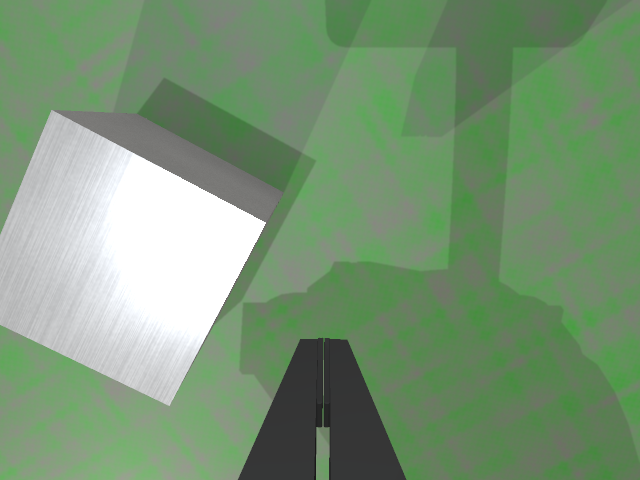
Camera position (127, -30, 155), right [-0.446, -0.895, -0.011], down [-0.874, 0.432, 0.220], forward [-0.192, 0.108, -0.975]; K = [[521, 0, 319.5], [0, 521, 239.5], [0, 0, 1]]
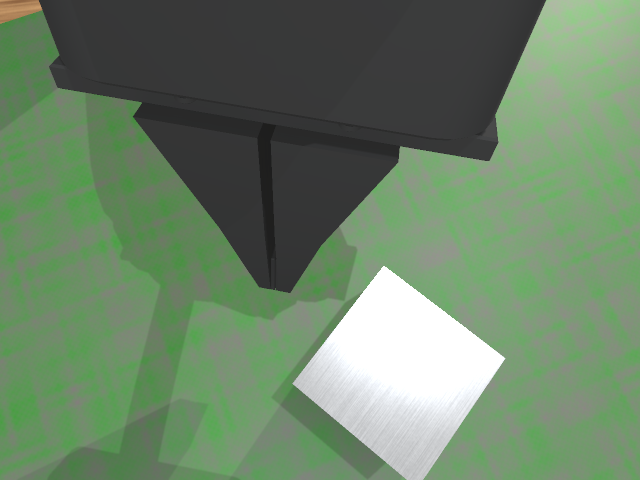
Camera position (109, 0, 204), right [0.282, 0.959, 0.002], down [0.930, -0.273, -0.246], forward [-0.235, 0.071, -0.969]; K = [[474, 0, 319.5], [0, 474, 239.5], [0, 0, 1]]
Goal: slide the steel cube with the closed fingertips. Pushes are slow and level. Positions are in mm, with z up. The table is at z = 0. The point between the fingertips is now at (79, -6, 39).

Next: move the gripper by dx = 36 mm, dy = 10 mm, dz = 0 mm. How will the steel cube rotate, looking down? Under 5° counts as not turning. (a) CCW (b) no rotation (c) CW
a

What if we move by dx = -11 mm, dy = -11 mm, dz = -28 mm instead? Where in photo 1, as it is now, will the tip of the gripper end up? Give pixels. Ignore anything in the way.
(374, 325)

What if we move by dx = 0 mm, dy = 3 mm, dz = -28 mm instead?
(313, 314)
